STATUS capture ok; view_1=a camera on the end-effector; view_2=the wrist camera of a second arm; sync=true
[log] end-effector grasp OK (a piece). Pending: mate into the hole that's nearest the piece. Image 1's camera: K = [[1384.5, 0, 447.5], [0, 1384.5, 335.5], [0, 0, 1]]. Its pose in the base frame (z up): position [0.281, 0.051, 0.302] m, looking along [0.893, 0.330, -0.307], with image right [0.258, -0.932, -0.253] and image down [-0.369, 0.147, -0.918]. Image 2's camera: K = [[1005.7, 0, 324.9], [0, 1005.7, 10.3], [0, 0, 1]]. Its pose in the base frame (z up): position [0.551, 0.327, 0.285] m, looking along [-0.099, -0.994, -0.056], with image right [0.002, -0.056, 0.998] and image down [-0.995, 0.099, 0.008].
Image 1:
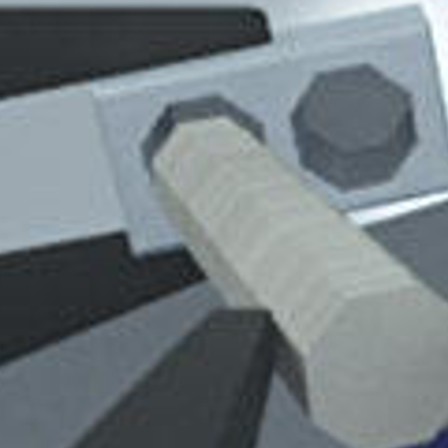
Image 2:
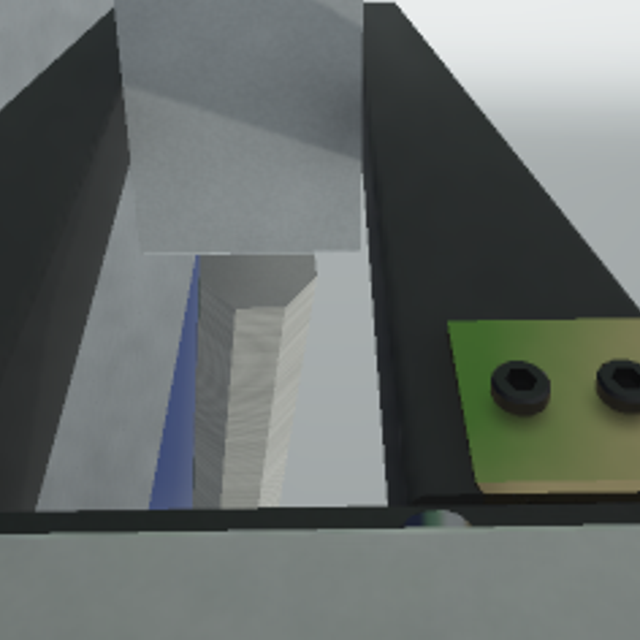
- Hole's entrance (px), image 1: [207, 160]
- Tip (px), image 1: [210, 175]
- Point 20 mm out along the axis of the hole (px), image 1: [195, 182]
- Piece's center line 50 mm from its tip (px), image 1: [286, 257]
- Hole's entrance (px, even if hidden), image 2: [253, 188]
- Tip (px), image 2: [257, 257]
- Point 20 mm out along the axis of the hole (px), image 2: [258, 287]
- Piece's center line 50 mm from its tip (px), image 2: [243, 402]
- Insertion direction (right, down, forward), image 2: [-0.01, -0.91, -0.42]
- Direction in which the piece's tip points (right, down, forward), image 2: [0.10, -0.75, -0.66]
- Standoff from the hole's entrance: 1.54 cm
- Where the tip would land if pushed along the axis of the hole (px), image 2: [254, 180]
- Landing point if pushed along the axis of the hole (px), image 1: [219, 158]
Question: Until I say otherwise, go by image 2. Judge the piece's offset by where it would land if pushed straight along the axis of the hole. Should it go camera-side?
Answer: Yes.
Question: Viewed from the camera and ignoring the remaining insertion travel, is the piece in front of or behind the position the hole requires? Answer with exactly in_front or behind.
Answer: behind
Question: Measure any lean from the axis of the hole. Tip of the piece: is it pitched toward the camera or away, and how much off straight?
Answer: Toward, 17°
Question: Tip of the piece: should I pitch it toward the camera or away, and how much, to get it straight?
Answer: Away, 17°
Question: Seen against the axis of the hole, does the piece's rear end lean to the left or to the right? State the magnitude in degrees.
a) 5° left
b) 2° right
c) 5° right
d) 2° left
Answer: a
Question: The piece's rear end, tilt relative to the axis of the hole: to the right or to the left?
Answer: Left
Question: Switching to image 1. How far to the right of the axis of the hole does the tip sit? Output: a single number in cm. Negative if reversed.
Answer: +0.21
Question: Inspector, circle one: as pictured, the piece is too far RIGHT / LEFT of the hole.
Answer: Right
